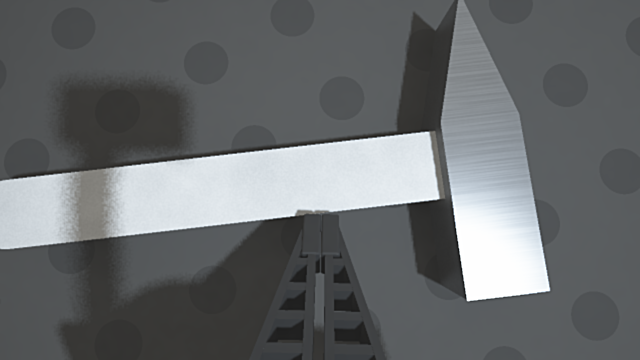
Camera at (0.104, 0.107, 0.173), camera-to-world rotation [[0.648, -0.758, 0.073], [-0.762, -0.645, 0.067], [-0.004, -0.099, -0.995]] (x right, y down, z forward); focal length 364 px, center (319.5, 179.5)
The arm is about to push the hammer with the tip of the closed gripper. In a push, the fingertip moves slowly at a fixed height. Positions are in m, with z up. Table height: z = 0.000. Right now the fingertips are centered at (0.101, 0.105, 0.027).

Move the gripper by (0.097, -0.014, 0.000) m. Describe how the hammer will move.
It slides, and turns clockwise by about 60° (seen from above).

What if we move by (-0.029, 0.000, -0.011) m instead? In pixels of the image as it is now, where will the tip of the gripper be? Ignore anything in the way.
(276, 276)
